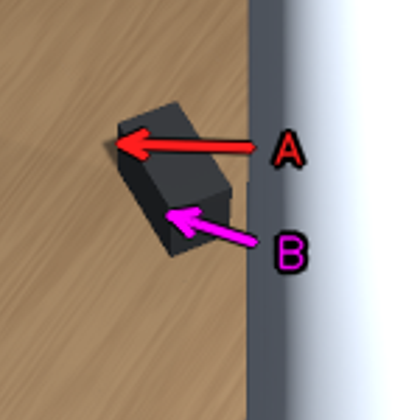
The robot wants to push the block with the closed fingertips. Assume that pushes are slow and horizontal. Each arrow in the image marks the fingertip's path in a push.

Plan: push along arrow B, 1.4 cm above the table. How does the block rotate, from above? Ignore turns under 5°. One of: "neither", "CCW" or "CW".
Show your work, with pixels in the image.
The push goes from (252, 242) to (172, 215).
In the image, it goes mostly left.
The center of mass is at (173, 179).
The push's line passes below the center of mass.
Pushing left, below the center of mass, turns it clockwise.
Answer: CW
